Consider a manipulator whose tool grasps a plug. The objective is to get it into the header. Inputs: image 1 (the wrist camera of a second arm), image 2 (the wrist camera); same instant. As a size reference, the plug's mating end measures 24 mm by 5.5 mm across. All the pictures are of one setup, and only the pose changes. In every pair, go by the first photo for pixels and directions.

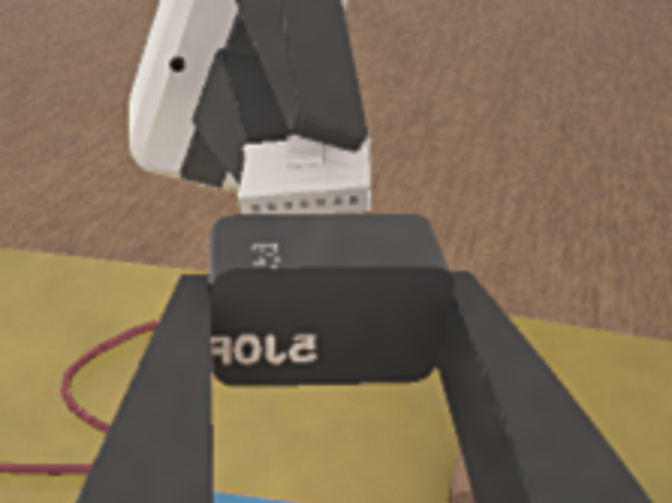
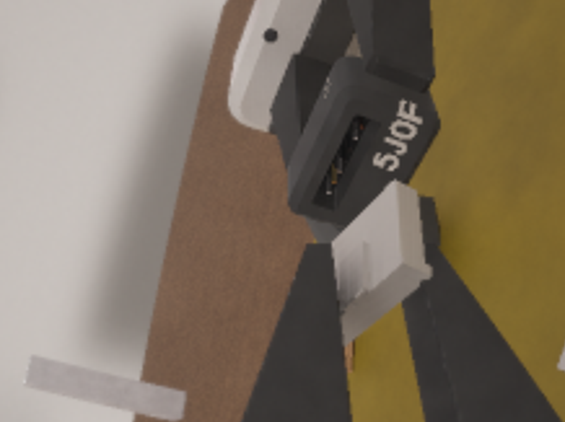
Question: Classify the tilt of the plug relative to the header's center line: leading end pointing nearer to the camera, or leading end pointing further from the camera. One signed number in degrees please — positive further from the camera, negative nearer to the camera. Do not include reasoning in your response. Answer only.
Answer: -2

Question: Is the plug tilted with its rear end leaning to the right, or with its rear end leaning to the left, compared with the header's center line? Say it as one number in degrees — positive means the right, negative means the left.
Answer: 8

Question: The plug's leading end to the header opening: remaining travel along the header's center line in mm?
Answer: 18 mm

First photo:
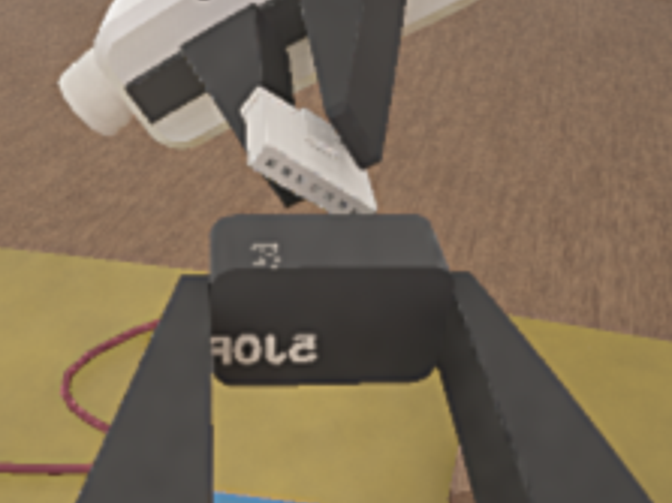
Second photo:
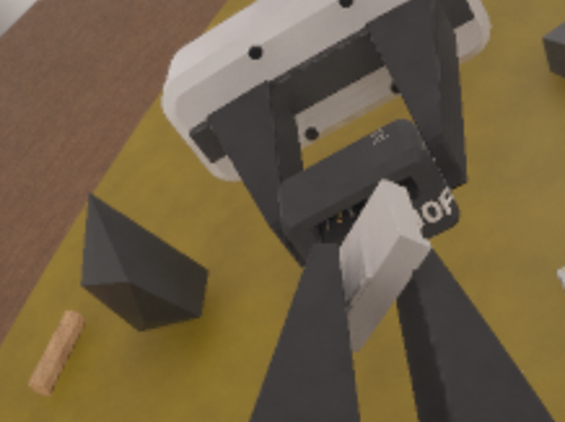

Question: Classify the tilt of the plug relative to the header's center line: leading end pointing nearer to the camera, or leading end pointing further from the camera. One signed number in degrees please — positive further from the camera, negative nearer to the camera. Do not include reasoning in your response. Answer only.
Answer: 2

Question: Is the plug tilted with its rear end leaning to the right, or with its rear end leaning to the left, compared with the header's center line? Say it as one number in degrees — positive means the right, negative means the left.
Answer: 2

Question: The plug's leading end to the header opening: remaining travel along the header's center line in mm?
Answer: 12 mm

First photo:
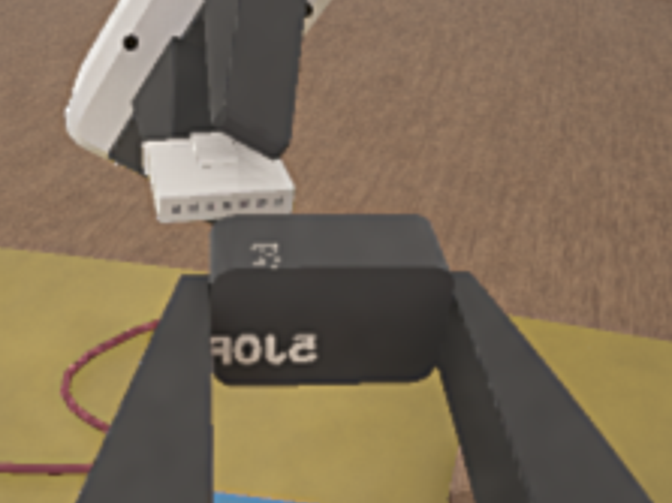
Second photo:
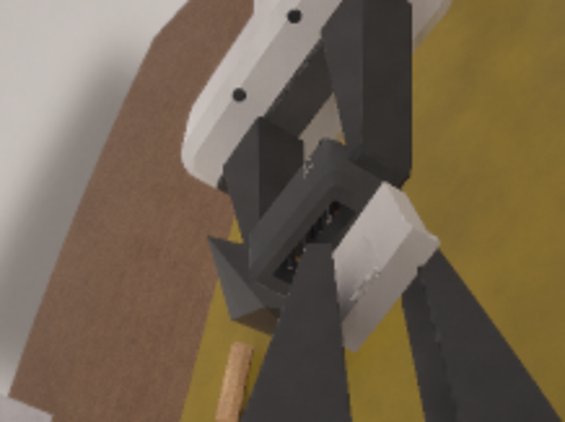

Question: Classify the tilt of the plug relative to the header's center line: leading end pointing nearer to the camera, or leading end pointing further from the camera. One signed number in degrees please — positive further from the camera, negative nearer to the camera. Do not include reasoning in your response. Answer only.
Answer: 1

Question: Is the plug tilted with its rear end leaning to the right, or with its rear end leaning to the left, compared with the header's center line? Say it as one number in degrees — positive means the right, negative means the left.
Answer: -9

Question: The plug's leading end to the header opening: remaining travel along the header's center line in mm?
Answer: 13 mm

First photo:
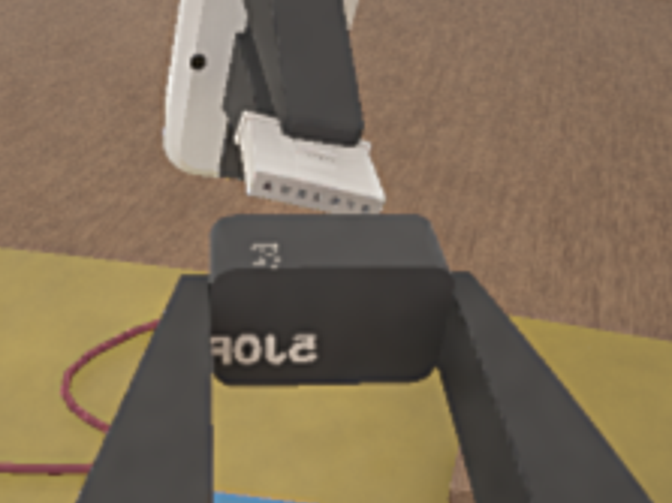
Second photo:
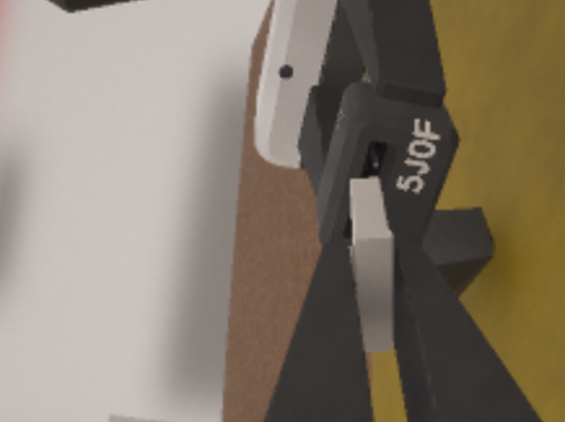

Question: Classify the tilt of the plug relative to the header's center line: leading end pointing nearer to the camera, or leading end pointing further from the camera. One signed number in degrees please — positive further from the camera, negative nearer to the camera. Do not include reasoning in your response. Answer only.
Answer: 3

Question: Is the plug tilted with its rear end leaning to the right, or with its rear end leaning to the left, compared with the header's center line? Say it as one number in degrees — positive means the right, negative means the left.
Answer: -1

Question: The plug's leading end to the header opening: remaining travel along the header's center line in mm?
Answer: 12 mm

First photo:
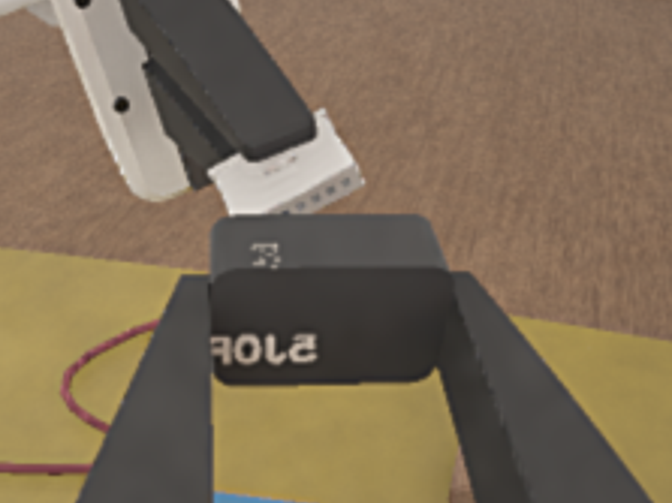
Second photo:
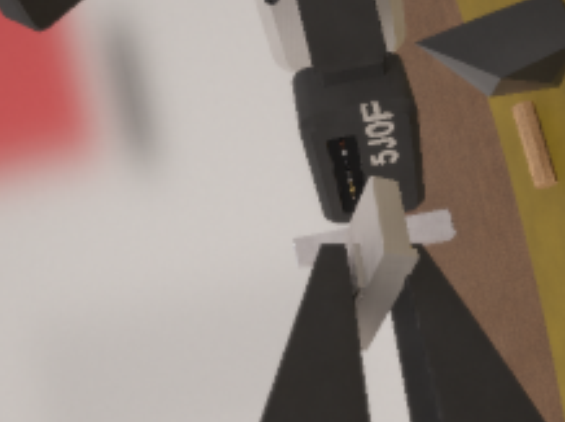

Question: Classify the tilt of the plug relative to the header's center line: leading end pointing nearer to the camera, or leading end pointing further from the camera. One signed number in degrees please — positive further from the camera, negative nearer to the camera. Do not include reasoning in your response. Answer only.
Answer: 4

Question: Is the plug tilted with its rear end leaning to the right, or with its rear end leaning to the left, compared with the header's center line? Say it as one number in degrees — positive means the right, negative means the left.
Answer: -10

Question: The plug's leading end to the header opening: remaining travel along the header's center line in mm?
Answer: 14 mm

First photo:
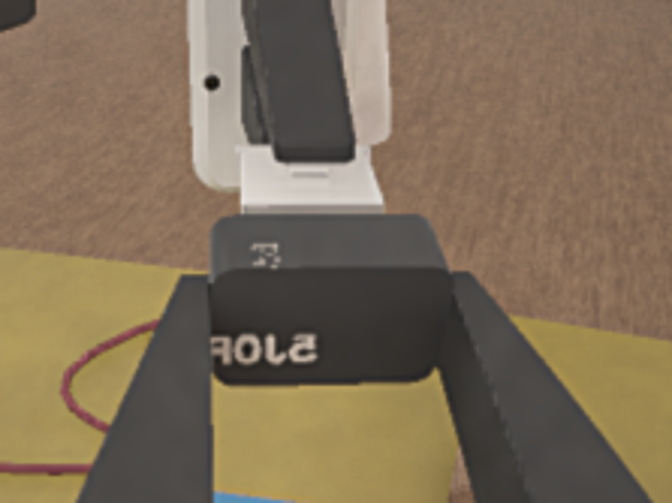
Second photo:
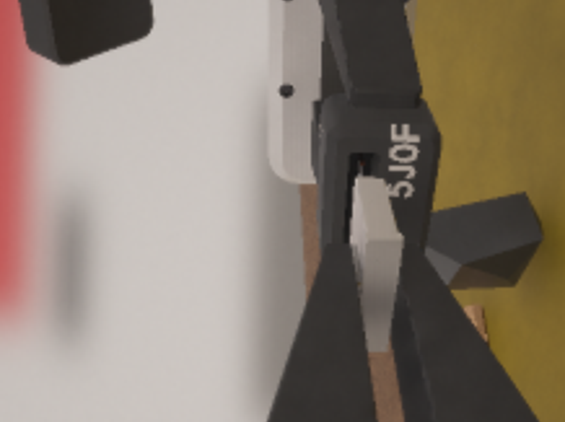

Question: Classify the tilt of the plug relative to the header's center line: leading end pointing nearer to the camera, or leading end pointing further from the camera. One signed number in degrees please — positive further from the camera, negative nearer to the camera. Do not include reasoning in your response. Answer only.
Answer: 0

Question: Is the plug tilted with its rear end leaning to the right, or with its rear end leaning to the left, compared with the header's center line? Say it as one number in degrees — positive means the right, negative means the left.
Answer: 0

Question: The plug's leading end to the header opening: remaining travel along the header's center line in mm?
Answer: 9 mm
